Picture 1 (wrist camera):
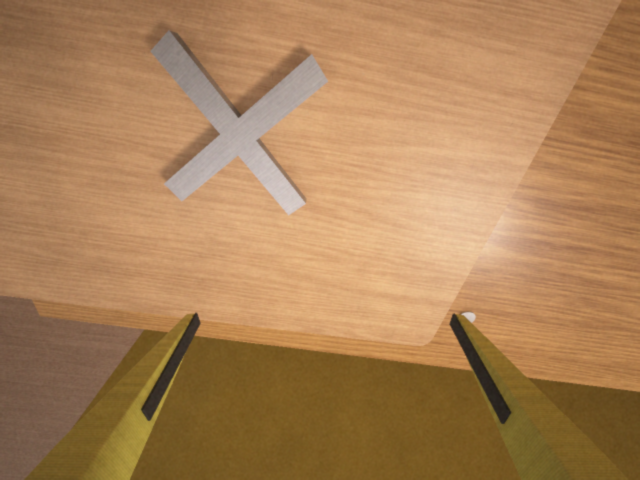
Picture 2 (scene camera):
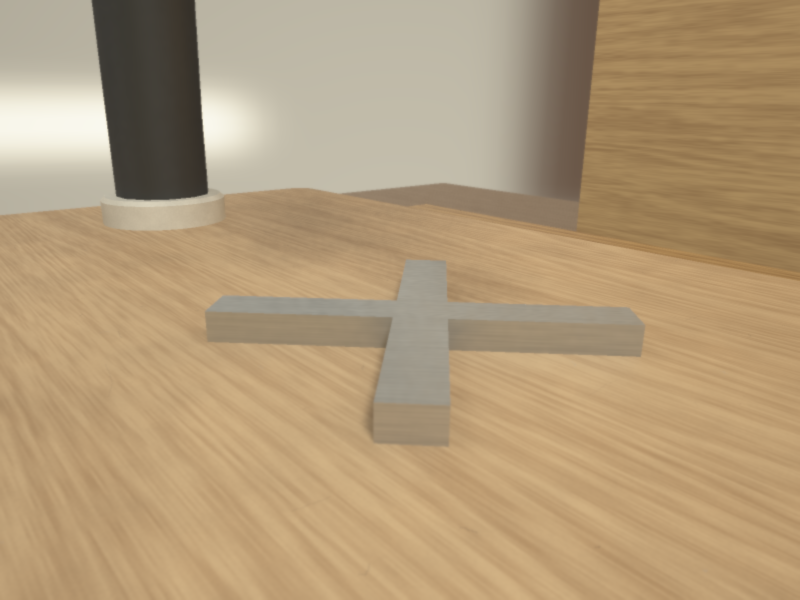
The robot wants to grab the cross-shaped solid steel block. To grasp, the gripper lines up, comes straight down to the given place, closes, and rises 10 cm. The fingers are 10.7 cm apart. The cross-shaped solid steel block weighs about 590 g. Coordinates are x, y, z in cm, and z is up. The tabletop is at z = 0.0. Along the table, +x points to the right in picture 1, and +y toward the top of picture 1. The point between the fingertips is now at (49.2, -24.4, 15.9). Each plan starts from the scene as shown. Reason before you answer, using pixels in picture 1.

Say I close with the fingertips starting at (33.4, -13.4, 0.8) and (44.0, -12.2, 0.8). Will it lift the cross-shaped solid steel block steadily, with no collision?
Open fingertips: (102, 44) and (248, 23)
Their height above the table: 0.8 cm
Way in: clear.
The fingers overlap it by 0.4 cm from their tips.
They meet a corner or a slope.
That's too steep for friction to hold.
Answer: No

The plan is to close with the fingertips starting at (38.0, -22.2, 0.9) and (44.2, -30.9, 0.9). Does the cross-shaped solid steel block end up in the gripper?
Open fingertips: (195, 169) and (274, 253)
Their height above the table: 0.9 cm
Way in: a finger hits the cross-shaped solid steel block at (195, 167).
Answer: No.
